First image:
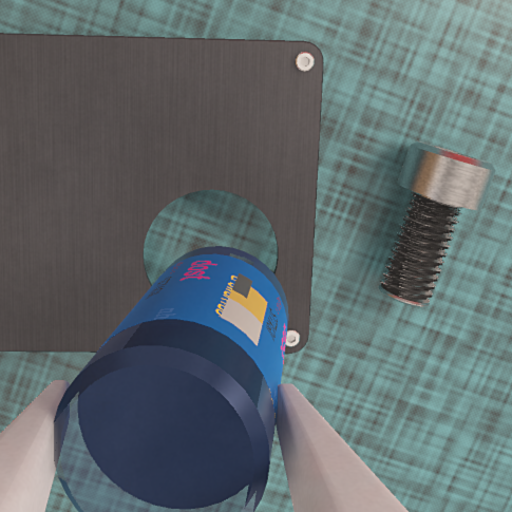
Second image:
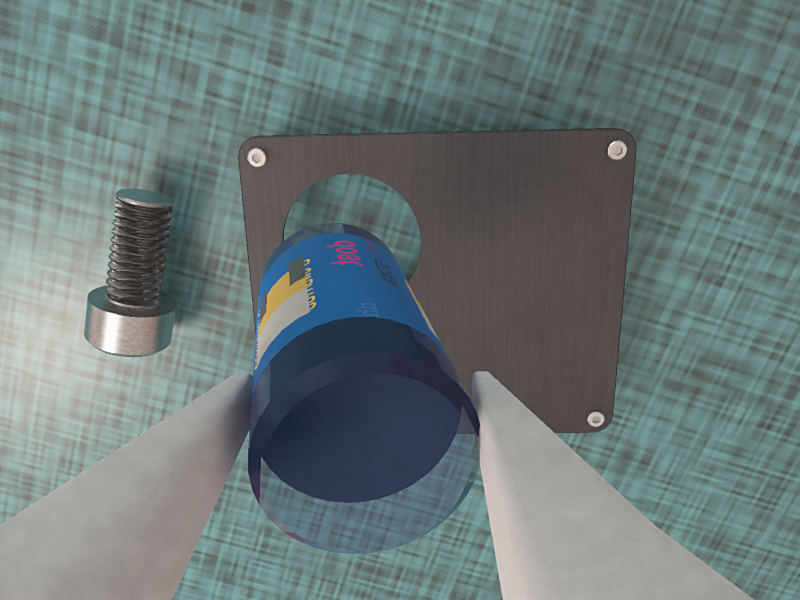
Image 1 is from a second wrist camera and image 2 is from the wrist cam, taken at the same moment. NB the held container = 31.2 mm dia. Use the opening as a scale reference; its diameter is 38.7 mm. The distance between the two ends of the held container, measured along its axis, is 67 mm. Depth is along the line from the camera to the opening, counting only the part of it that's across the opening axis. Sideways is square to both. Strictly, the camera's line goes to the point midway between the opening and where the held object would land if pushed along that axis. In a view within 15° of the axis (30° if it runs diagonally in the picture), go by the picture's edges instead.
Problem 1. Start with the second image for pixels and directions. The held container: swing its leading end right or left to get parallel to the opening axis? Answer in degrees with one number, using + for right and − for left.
+11

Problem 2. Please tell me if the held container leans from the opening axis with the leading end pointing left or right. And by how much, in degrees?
left, 11°
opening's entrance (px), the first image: (210, 256)
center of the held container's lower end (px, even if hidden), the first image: (220, 311)
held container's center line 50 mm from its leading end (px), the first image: (178, 405)
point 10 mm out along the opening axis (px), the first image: (212, 266)
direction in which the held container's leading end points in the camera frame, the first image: [0.15, -0.15, 0.98]
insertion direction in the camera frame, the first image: [-0.04, -0.19, 0.98]
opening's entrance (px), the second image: (351, 243)
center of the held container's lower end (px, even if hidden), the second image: (331, 289)
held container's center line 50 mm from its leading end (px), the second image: (356, 402)
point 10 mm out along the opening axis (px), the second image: (348, 253)
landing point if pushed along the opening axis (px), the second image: (349, 241)
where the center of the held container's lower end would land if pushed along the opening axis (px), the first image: (212, 258)
